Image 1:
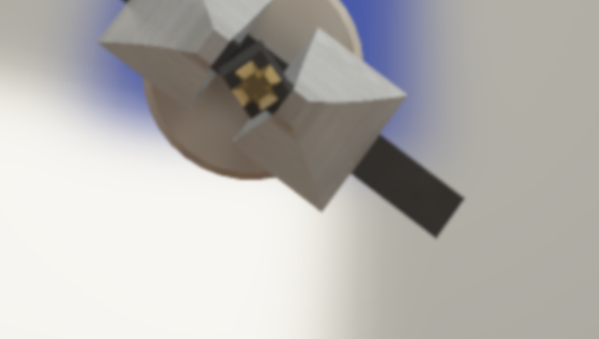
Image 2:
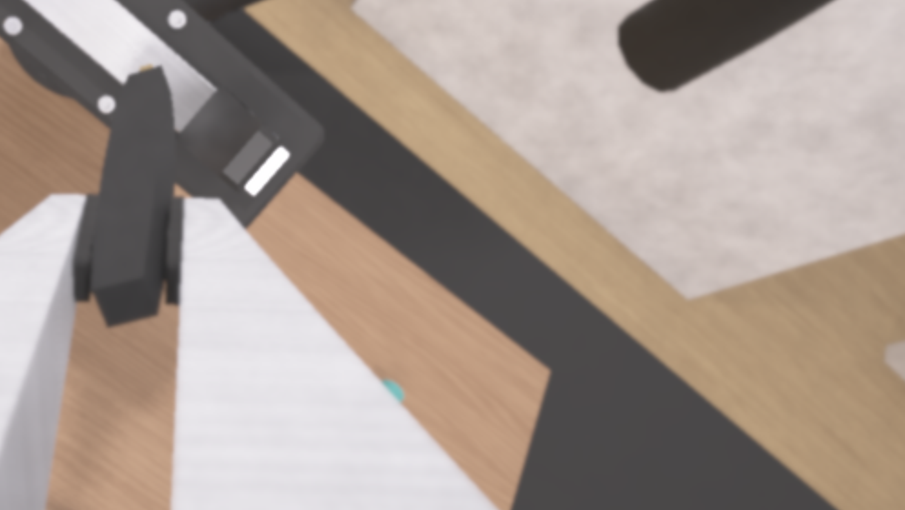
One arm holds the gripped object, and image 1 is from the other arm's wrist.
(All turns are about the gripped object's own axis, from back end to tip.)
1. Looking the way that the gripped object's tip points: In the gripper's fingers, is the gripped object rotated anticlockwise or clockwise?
Anticlockwise
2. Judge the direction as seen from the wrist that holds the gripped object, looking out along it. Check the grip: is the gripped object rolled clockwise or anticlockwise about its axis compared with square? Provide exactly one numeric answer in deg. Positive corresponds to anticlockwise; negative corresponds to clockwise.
+18.5
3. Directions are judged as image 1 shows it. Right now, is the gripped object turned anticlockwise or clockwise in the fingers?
Clockwise
